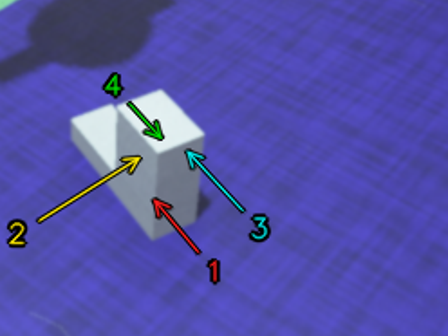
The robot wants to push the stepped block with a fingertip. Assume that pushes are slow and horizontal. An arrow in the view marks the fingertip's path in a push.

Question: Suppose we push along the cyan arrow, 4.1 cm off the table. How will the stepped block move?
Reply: It slides, and turns counterclockwise by about 10° (seen from above).
